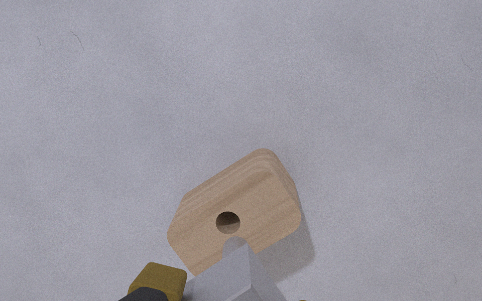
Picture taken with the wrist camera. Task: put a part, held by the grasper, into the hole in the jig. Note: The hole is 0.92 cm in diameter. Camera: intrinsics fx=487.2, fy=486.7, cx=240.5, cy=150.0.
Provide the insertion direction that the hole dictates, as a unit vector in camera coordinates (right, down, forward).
[0.05, -0.26, 0.96]
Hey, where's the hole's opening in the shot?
(228, 222)
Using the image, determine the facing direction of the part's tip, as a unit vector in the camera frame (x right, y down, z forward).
[-0.01, -0.07, 1.00]
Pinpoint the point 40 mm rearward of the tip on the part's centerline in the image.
(236, 291)
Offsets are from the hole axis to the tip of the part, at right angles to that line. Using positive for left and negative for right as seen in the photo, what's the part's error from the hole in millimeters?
-4.2 mm
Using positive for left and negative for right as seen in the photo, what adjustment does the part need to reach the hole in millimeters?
+4.2 mm
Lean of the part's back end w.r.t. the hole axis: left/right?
Right
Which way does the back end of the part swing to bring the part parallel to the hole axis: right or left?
Left
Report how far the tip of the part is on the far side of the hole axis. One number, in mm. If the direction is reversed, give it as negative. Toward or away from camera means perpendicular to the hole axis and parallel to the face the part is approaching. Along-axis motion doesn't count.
0.5
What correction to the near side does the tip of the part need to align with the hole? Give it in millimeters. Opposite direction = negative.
0.5
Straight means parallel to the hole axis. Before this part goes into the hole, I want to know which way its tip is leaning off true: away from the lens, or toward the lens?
Away from the lens
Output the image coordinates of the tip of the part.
(236, 248)
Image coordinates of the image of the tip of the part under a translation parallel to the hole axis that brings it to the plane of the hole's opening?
(238, 225)
